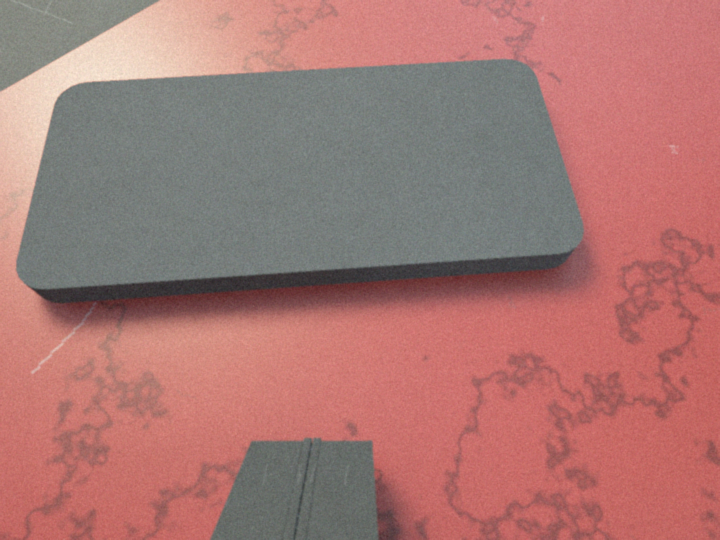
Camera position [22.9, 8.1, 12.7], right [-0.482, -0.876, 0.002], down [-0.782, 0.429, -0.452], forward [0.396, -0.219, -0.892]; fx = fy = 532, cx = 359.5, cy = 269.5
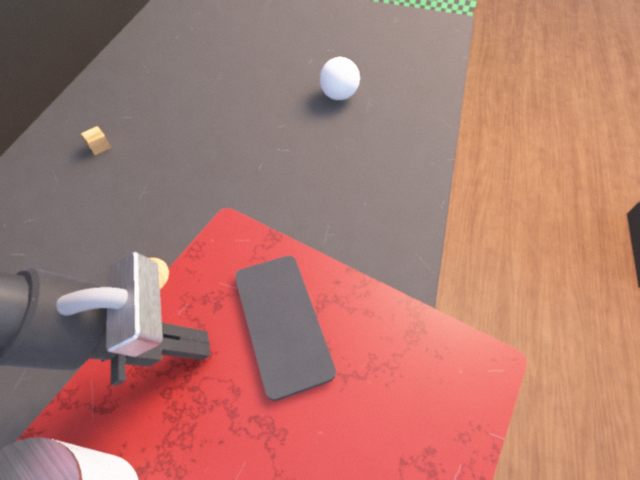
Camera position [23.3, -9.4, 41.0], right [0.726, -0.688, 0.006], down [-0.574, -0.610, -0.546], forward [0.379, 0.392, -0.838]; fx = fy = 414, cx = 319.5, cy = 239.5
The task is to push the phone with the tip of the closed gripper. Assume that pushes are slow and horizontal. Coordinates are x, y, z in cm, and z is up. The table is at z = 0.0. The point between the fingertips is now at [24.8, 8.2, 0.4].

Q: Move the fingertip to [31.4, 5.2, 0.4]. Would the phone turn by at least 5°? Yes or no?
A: No
